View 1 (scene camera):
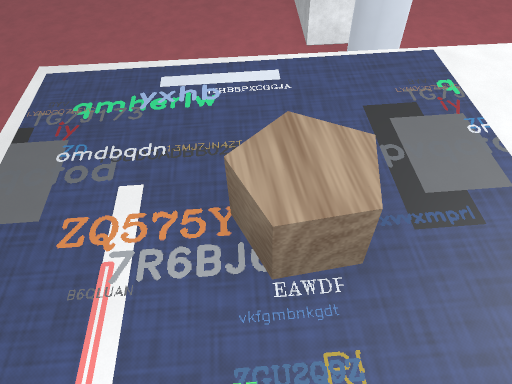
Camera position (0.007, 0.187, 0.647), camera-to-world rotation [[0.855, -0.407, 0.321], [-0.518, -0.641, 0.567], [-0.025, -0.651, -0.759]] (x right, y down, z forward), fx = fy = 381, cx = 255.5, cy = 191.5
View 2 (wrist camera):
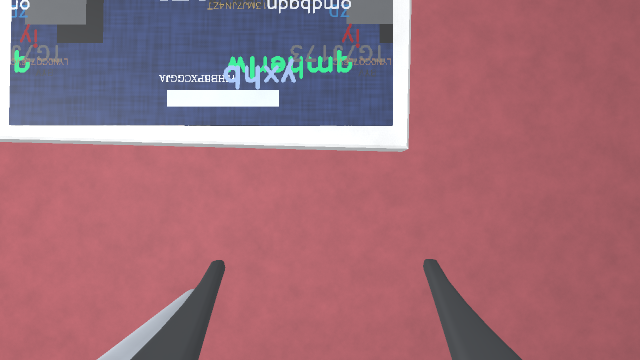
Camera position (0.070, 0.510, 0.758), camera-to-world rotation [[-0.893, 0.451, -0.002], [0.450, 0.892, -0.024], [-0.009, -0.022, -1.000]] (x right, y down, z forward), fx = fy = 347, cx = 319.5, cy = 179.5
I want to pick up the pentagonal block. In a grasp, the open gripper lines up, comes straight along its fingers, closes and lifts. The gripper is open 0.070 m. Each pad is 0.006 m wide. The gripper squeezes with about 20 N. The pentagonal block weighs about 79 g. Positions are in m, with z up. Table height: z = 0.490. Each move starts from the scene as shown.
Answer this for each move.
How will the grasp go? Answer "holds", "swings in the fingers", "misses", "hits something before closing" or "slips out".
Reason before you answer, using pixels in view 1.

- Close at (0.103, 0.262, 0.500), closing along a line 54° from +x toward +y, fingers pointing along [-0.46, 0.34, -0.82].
Open fingertips: (359, 272) and (348, 157)
Their height above the table: 0.010 m
Way in: clear.
The fingers overlap it by 0.015 m from their tips.
Width at the pads: 0.046 m
Once gripped, the pads press on it about 20° from head-on.
Weight: about 79 g
Center of mass: (304, 194)
The pads can hold that.
Answer: holds

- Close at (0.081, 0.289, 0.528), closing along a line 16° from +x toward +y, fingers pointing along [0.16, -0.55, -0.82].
Open fingertips: (232, 196) and (331, 115)
Their height above the table: 0.038 m
Way in: clear.
The fingers overlap it by 0.006 m from their tips.
Width at the pads: 0.053 m
Once gripped, the pads press on it about 20° from head-on.
Weight: about 79 g
Center of mass: (304, 194)
The pads can hold that.
Answer: holds

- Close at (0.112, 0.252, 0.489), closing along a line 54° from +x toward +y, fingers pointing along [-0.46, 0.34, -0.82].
Open fingertips: (384, 294) and (368, 177)
Their height above the table: -0.001 m
Way in: a finger hits the table at (373, 174).
Answer: hits something before closing

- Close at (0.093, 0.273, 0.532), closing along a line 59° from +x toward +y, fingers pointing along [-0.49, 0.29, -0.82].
Open fingertips: (321, 106) and (343, 222)
Their height above the table: 0.042 m
Way in: clear.
The fingers overlap it by 0.001 m from their tips.
They meet a corner or a slope.
That's too steep for friction to hold.
Answer: slips out

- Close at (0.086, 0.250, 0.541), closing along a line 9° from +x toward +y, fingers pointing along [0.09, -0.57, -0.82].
Open fingertips: (289, 233) and (412, 139)
Their height above the table: 0.051 m
Way in: clear.
Between the pads: nothing. They close 0.009 m short of it.
Answer: misses
